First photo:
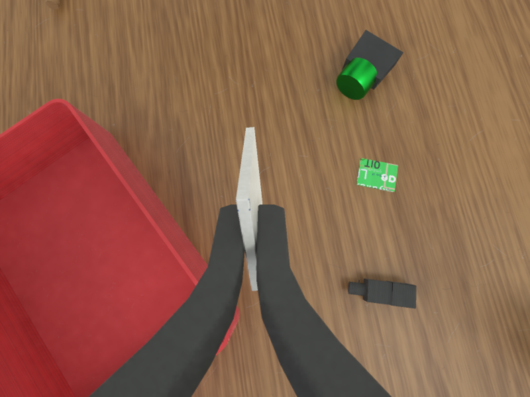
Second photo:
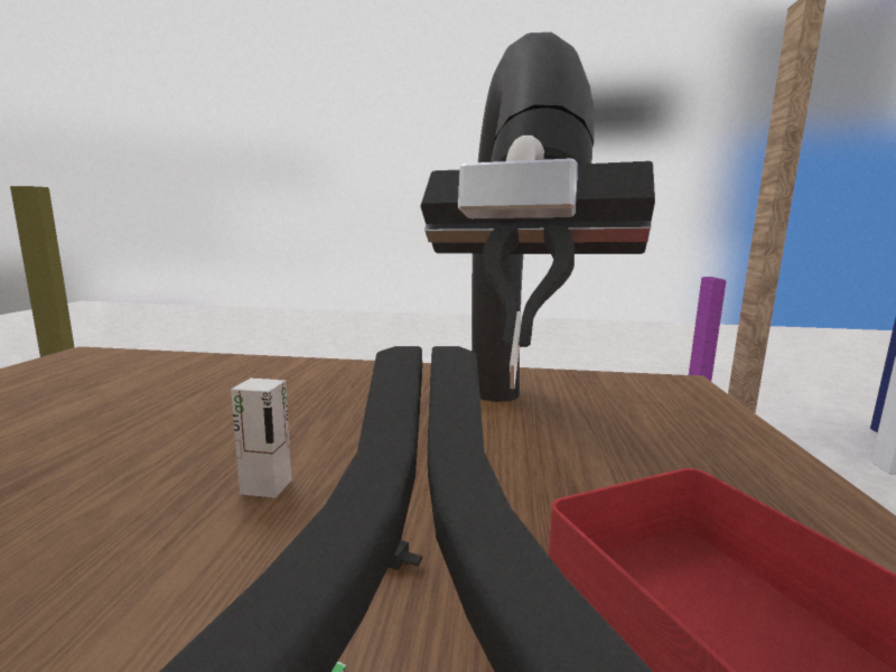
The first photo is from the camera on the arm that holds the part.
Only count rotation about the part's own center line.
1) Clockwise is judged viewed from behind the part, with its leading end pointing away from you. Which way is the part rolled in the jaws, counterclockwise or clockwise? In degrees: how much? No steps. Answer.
5° counterclockwise

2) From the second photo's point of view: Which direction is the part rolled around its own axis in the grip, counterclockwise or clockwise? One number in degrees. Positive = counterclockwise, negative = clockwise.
-5
